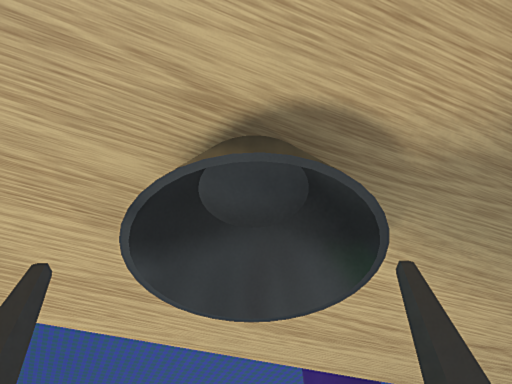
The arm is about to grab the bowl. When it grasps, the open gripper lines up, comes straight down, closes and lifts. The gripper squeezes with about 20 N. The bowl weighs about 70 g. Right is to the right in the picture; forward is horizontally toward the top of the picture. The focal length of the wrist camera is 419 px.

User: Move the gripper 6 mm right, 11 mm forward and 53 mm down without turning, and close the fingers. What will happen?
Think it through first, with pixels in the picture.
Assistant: Open fingertips: (107, 122) and (382, 122)
Their height above the table: 17 mm
Way in: clear.
The fingers overlap it by 23 mm from their tips.
They meet a corner or a slope.
That's too steep for friction to hold.
Answer: It slips out as the fingers close.

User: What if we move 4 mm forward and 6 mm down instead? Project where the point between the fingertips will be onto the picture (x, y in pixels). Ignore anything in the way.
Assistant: (225, 240)

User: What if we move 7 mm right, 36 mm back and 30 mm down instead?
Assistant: (249, 258)

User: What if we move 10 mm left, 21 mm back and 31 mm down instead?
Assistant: (203, 229)

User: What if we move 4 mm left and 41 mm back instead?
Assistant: (220, 336)
